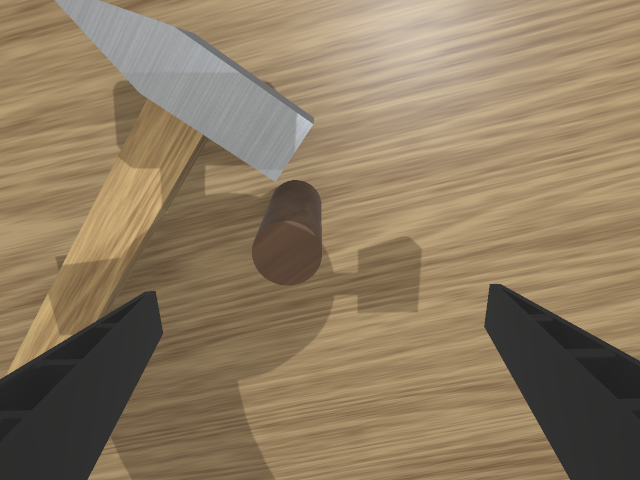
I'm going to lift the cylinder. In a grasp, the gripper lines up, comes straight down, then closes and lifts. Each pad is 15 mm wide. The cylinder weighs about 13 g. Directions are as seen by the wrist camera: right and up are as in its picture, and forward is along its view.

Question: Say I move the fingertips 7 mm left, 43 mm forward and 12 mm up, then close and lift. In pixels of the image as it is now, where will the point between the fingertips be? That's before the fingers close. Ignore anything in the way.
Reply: [305, 262]

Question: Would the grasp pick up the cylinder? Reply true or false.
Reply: false

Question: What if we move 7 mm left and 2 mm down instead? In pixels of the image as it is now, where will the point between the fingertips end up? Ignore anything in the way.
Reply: [299, 315]

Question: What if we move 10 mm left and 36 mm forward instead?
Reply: [294, 294]

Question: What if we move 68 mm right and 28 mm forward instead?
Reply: [509, 296]

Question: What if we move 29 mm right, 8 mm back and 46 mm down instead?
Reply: [426, 479]
